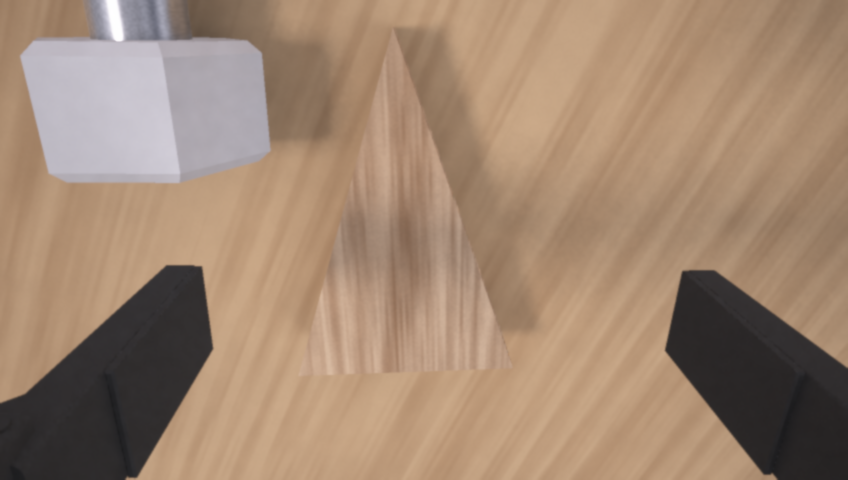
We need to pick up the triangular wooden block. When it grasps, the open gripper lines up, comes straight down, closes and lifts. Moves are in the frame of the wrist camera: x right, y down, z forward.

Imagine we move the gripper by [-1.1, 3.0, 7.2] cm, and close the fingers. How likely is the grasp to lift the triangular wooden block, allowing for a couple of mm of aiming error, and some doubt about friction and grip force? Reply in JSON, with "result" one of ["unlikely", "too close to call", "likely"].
{"result": "too close to call"}

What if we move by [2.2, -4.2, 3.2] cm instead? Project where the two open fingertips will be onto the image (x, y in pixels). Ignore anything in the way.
[327, 149] and [696, 155]

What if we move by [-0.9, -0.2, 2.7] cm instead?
[216, 289] and [599, 292]

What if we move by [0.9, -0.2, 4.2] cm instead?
[293, 285] and [641, 288]

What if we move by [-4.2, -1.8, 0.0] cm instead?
[28, 231] and [497, 236]
